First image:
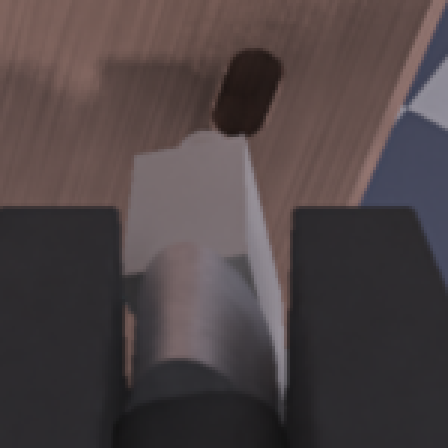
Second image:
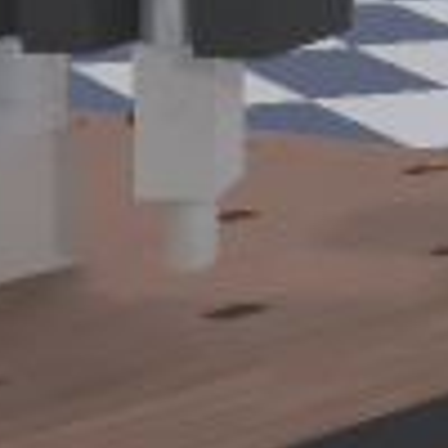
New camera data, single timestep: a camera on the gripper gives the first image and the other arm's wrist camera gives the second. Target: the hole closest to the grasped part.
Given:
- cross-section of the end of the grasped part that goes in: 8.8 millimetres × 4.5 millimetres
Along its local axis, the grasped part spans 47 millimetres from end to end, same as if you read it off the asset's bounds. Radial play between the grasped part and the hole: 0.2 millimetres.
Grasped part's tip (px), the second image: (191, 263)
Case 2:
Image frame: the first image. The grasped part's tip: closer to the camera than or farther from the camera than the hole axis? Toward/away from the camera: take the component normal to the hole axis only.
Farther
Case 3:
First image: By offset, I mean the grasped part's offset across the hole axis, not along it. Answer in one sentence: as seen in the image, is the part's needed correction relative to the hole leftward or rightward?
Its needed correction is rightward.
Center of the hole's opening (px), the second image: (234, 310)
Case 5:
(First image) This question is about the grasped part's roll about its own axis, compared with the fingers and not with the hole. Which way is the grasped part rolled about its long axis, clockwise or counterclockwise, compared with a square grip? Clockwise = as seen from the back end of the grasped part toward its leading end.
Counterclockwise
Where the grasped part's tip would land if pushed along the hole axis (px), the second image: (192, 316)
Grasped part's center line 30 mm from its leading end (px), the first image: (207, 399)
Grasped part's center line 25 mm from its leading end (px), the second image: (188, 35)
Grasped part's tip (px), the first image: (211, 173)
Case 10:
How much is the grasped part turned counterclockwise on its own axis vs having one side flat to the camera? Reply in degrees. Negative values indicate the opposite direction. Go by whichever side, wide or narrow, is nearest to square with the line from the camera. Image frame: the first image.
13
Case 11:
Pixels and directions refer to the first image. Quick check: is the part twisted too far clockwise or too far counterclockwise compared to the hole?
counterclockwise
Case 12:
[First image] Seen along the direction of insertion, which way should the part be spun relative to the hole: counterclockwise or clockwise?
It should be spun clockwise.
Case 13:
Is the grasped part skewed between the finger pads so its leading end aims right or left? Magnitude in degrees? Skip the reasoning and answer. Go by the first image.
Right, 1°
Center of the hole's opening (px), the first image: (246, 96)
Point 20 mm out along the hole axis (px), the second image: (234, 131)
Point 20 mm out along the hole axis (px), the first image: (253, 217)
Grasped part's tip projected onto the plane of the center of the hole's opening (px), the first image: (211, 139)
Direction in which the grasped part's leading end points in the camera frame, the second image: [0.06, 0.95, 0.30]
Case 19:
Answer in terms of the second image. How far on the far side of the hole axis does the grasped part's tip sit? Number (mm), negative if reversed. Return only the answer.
-2.7
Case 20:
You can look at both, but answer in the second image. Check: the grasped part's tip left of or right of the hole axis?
Left
